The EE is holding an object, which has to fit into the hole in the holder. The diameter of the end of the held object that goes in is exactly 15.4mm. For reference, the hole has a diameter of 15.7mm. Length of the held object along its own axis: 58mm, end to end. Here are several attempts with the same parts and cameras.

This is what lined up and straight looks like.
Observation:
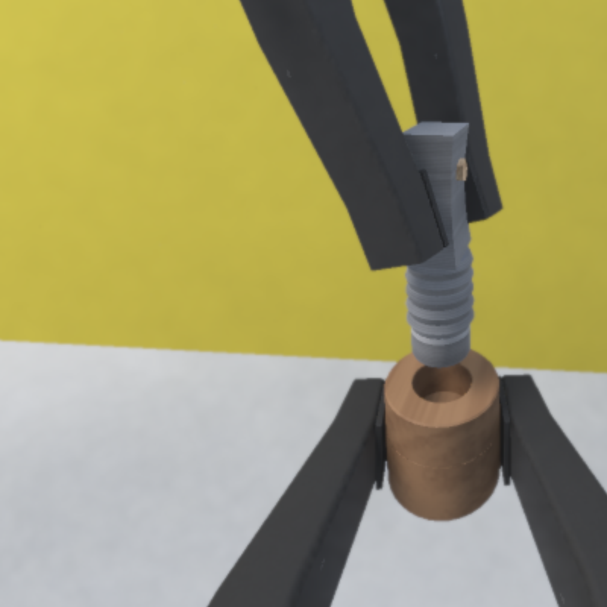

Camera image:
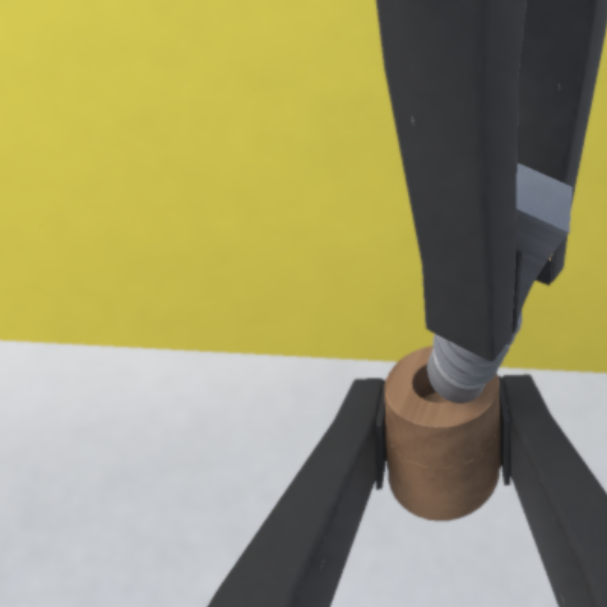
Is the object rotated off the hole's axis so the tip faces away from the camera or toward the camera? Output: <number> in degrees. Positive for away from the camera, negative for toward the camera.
19
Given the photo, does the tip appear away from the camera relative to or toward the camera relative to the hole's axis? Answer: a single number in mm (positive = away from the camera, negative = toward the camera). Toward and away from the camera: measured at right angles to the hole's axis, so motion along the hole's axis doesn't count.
-3
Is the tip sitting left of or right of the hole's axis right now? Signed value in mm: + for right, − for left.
3
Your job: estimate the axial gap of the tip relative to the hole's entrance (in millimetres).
3 mm

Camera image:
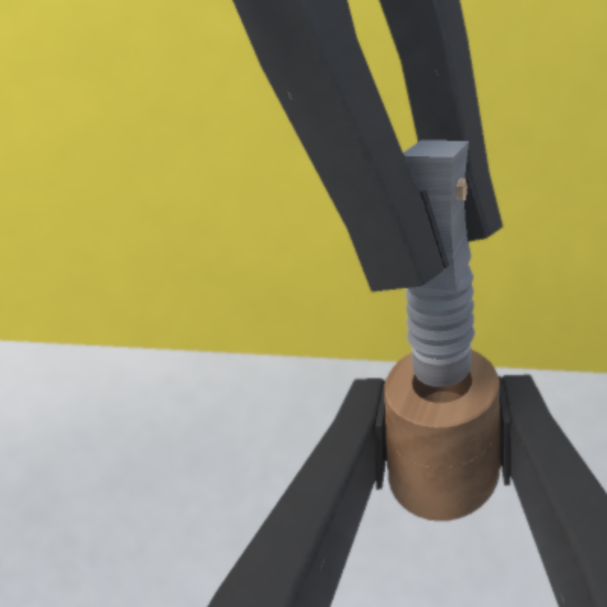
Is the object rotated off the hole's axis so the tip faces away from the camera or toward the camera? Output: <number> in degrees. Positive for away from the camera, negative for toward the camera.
0
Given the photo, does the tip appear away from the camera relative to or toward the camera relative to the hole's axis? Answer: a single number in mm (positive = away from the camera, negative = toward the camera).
0
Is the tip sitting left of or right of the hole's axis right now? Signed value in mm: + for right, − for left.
0
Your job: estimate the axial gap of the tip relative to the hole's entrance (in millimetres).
4 mm

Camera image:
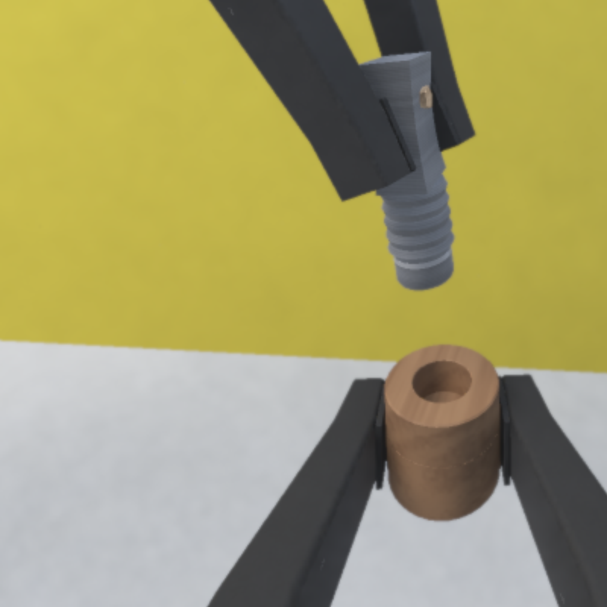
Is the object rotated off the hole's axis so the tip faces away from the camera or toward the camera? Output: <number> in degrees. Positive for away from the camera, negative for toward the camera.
4
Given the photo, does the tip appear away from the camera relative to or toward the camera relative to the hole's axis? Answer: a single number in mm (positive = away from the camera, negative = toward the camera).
4
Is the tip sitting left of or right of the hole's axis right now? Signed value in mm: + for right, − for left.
-4
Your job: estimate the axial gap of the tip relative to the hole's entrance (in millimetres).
27 mm
